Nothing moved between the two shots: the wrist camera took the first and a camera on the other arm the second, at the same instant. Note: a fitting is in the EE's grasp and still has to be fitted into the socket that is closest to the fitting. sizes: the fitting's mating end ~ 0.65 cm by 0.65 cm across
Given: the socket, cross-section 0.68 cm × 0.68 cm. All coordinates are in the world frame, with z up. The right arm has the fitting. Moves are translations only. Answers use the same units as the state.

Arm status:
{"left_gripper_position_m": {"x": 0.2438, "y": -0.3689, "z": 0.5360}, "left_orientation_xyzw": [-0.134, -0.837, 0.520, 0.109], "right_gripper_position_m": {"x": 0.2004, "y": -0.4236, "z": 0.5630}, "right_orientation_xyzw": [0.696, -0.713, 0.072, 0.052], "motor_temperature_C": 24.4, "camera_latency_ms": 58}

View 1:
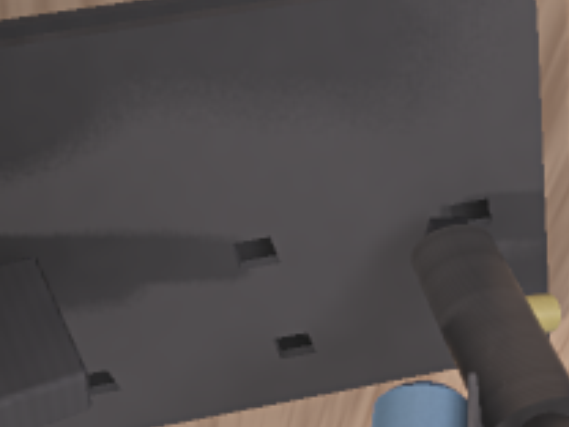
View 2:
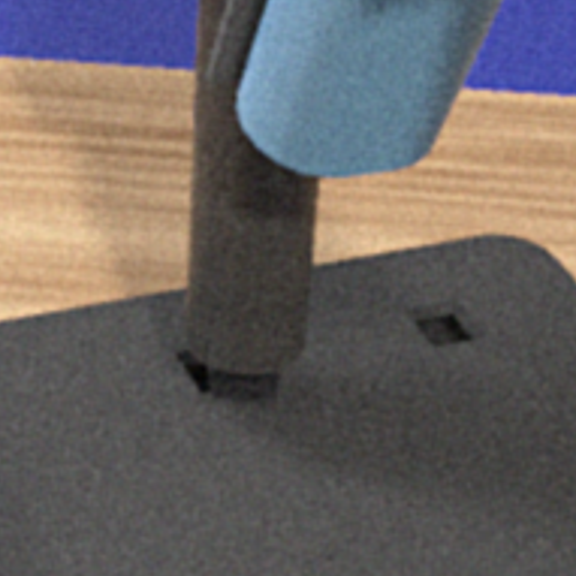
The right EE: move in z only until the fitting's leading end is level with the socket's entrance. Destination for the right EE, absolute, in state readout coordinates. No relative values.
{"x": 0.2004, "y": -0.4236, "z": 0.5605}
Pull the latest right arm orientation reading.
[0.696, -0.713, 0.072, 0.052]
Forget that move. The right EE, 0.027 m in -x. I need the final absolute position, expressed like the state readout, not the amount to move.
{"x": 0.1734, "y": -0.4236, "z": 0.5630}
